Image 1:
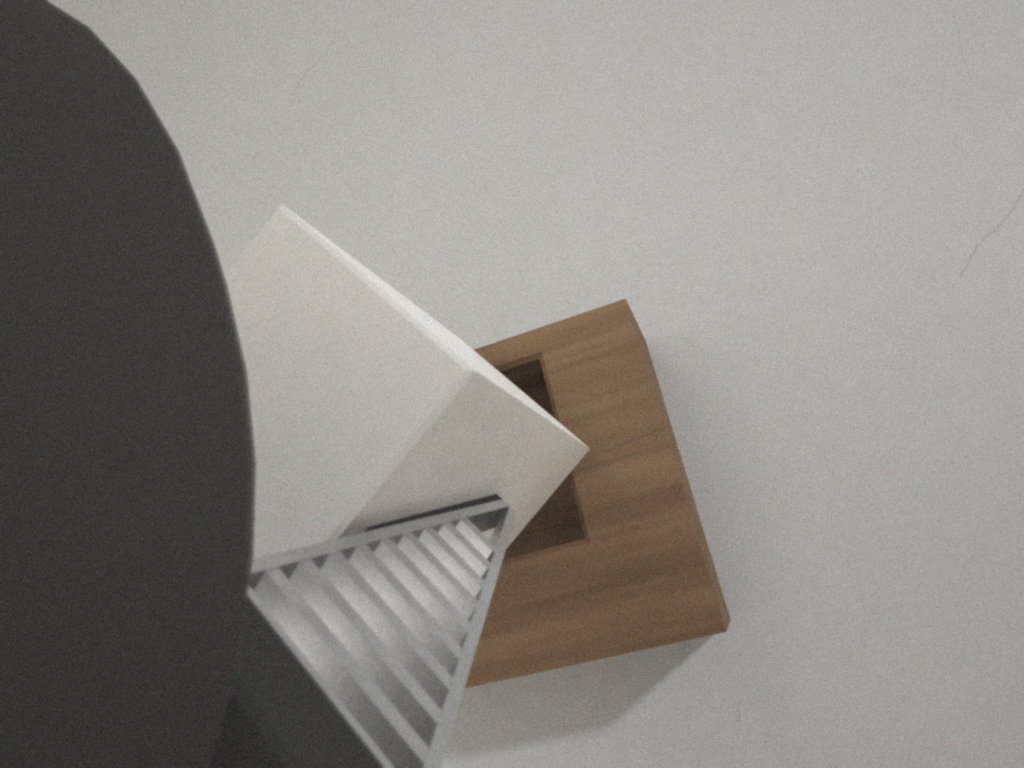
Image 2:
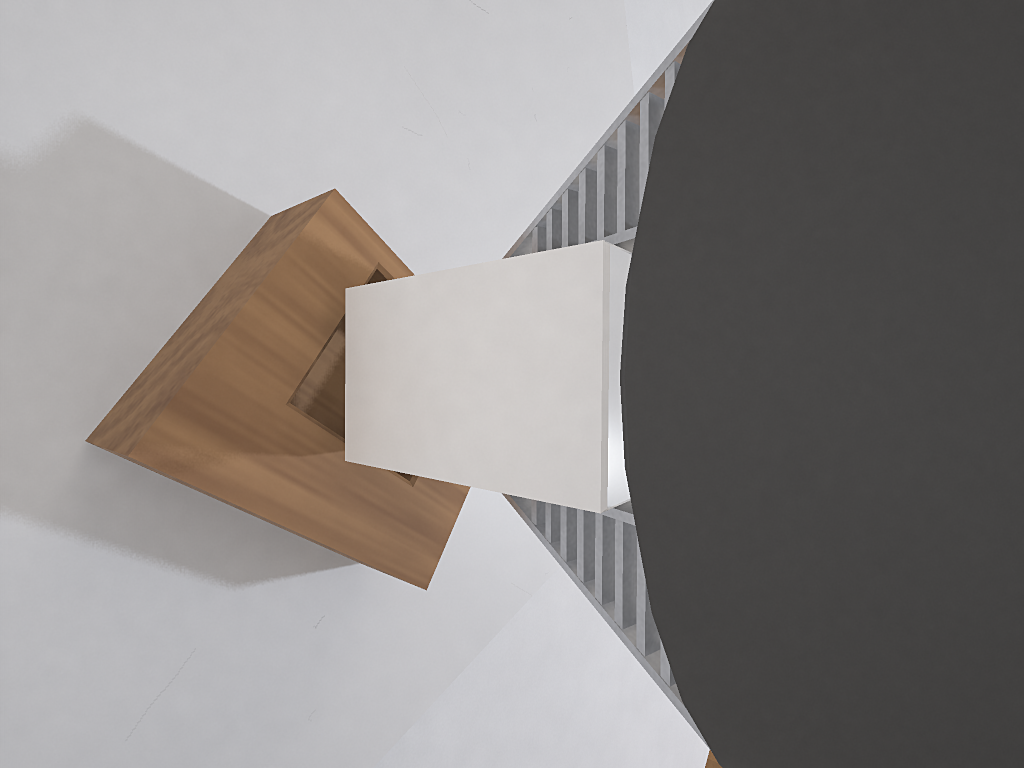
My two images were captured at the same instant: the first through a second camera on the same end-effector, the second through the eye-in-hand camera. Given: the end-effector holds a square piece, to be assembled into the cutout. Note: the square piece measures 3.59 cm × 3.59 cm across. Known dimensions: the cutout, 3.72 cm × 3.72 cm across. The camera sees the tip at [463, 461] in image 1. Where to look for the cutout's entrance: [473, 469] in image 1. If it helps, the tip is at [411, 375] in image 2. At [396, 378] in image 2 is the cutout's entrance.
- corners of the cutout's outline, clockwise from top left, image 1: [377, 409], [538, 357], [584, 538], [407, 584]
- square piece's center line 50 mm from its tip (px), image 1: [324, 414]
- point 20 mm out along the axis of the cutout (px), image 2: [454, 379]
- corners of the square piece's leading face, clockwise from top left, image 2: [346, 292], [463, 310], [462, 440], [346, 456]
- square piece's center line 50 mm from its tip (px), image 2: [598, 376]
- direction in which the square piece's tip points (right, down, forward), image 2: [-0.78, -0.02, 0.63]
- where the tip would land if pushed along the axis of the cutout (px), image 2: [398, 375]
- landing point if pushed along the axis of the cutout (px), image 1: [472, 464]
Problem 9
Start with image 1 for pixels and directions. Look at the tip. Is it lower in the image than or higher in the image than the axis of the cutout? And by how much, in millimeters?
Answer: higher, 0.9 mm
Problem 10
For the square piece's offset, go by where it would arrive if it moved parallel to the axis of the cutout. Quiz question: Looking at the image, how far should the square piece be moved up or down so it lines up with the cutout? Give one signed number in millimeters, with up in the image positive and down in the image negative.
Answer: -0.9 mm
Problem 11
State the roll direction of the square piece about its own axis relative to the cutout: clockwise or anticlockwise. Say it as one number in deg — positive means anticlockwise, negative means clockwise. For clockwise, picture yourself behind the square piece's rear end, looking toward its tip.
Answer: 34
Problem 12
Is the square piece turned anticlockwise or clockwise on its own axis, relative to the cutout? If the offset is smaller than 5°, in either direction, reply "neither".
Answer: anticlockwise
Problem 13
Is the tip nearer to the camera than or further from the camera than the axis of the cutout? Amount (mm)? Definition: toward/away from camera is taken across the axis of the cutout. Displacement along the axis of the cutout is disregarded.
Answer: further, 0.5 mm
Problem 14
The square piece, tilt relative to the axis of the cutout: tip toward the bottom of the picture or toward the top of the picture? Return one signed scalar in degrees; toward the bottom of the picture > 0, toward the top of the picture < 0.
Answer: 0
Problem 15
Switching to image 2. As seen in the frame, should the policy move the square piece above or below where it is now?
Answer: Below
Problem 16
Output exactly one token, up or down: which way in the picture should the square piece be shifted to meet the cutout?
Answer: down
